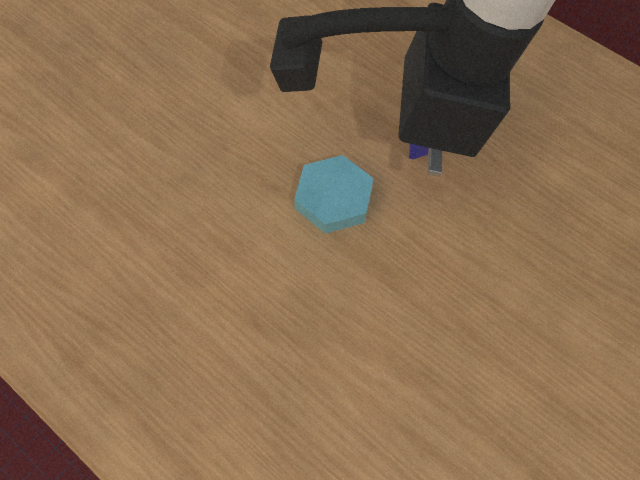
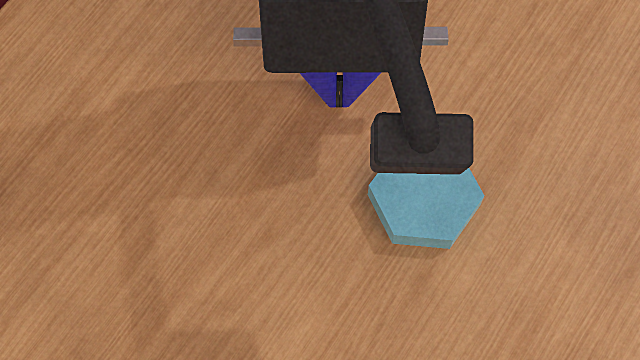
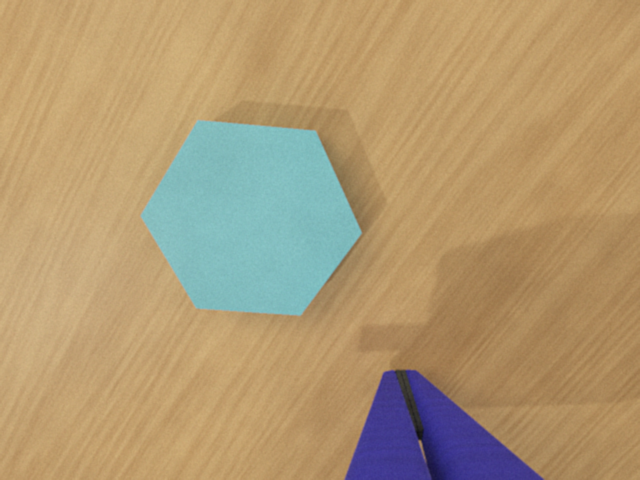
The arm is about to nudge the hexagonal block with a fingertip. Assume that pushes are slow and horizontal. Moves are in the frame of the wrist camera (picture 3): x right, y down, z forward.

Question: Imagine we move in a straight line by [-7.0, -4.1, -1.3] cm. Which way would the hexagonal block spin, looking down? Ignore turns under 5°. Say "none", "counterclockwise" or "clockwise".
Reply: clockwise
